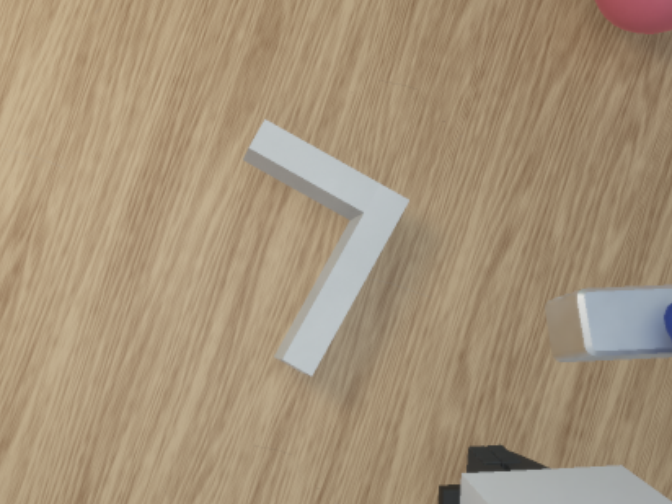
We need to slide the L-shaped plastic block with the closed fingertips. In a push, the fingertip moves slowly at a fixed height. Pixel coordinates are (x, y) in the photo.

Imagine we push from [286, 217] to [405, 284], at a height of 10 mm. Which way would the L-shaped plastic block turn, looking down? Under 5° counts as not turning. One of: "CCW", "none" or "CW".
none
